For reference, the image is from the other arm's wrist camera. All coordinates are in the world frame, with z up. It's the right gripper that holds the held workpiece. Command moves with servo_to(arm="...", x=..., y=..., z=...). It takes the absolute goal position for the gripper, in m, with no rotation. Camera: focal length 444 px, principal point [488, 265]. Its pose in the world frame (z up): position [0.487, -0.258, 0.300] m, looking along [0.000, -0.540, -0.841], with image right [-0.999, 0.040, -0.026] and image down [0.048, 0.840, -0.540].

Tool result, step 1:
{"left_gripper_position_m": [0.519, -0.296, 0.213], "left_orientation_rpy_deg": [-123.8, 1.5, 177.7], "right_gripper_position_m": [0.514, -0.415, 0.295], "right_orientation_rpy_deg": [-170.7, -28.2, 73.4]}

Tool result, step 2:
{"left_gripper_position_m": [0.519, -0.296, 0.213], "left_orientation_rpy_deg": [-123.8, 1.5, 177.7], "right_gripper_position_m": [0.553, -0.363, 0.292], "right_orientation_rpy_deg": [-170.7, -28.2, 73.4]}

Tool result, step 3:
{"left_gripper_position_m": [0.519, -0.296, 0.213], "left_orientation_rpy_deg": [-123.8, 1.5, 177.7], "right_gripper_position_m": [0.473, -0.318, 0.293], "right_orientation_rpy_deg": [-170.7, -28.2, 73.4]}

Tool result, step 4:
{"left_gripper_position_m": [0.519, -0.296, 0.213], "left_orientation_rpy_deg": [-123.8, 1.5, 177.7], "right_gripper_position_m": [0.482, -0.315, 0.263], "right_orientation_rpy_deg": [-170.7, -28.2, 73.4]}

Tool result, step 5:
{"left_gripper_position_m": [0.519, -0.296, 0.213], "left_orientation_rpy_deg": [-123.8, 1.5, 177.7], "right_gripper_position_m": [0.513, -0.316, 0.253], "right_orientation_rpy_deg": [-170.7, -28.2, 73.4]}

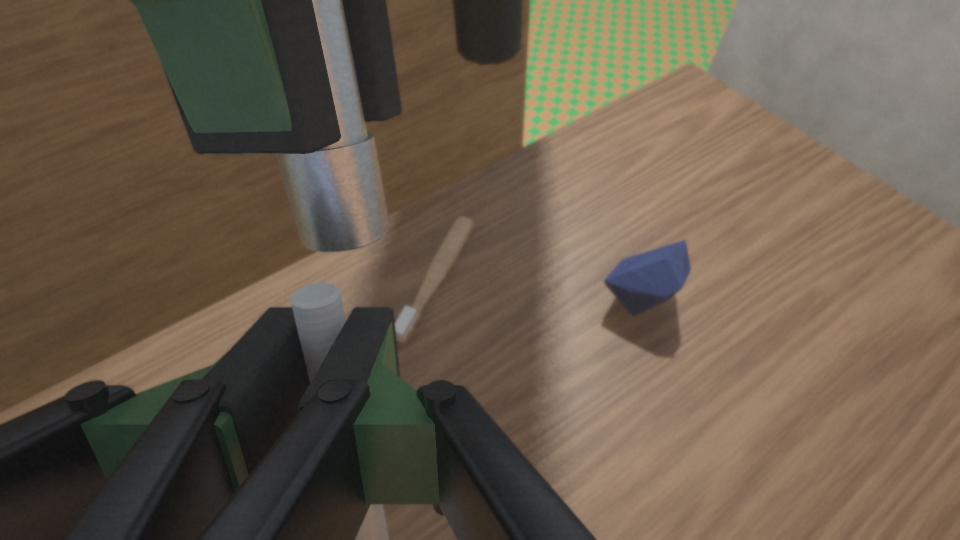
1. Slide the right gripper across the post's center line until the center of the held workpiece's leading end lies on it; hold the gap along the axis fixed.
servo_to(arm="right", x=0.520, y=-0.314, z=0.254)
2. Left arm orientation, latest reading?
[-123.8, 1.5, 177.7]
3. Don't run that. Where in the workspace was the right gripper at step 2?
[0.553, -0.363, 0.292]
